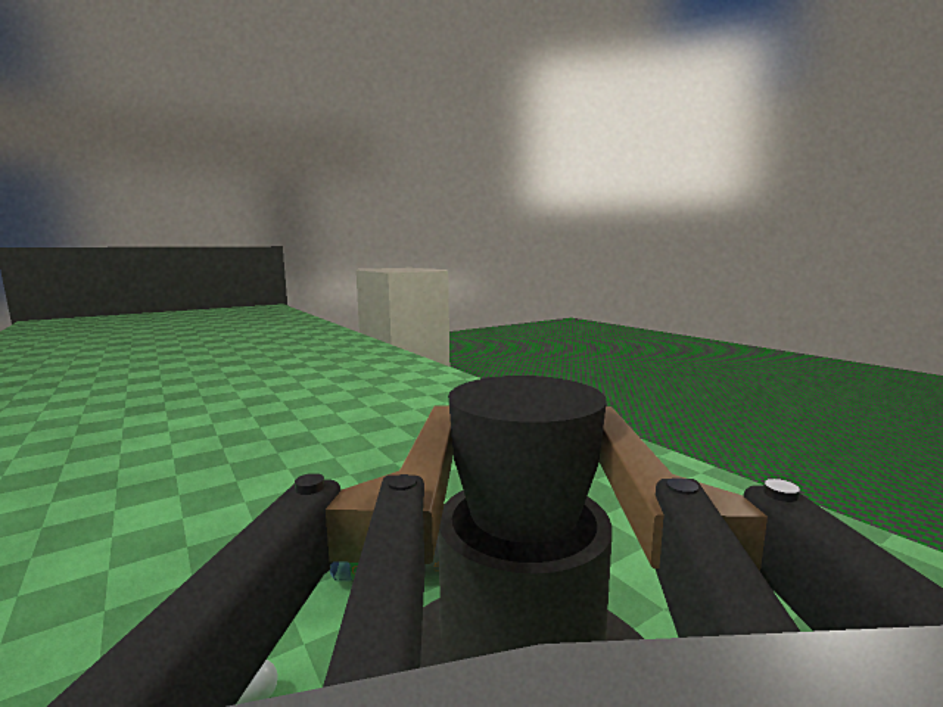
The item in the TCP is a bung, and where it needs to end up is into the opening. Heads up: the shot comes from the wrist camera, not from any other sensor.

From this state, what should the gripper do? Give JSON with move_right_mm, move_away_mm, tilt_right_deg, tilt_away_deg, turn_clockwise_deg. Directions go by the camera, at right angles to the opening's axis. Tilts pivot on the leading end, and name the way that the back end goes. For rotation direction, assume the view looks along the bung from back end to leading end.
{"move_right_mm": -0.1, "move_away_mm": -0.2, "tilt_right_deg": 0, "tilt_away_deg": 0, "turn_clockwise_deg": 0}
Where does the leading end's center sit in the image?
[524, 511]
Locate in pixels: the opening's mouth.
[523, 518]
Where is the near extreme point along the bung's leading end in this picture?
[523, 542]
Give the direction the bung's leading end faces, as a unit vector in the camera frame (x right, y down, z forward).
[0.01, 0.98, 0.21]
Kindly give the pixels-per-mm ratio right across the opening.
4.2
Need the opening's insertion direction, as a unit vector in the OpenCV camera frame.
[0.01, 0.98, 0.21]
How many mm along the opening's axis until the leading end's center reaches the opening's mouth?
2 mm
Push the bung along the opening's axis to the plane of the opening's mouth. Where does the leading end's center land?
[524, 517]
